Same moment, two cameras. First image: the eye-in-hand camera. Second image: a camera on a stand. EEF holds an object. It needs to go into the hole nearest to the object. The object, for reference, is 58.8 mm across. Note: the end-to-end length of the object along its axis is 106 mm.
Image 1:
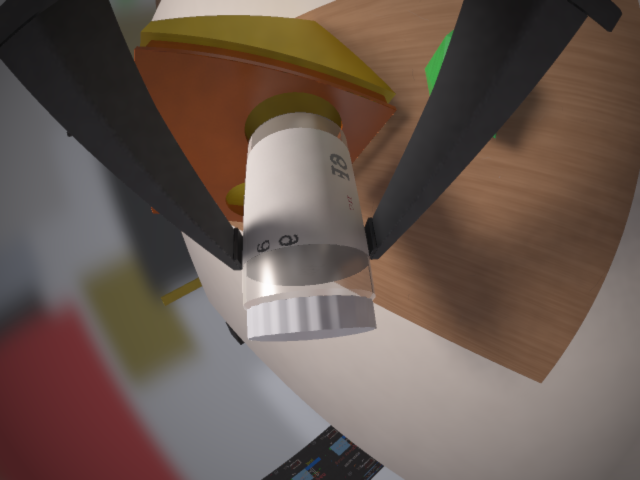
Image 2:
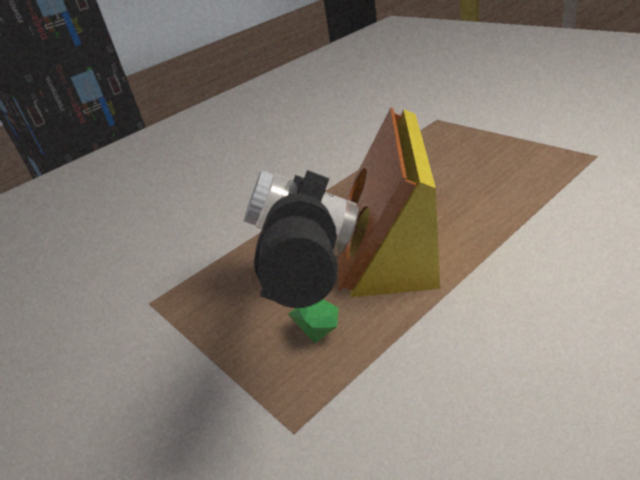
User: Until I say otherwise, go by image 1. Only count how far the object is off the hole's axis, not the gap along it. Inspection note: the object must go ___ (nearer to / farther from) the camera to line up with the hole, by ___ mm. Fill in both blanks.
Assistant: Nearer to, 4 mm
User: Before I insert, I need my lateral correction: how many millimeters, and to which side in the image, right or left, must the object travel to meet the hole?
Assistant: 2 mm, left
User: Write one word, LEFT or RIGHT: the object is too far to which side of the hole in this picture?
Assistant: RIGHT
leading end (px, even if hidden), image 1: [297, 148]
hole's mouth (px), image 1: [293, 131]
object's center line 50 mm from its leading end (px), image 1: [302, 220]
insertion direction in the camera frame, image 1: [-0.09, -0.91, 0.41]
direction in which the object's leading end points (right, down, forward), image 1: [-0.09, -0.91, 0.41]
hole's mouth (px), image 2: [357, 232]
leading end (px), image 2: [347, 229]
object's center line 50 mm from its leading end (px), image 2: [303, 214]
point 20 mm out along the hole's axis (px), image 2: [340, 226]
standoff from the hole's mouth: 10 mm
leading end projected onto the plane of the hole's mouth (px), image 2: [356, 232]
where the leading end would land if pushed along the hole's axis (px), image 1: [296, 136]
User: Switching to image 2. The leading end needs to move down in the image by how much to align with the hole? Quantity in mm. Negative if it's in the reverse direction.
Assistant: -1
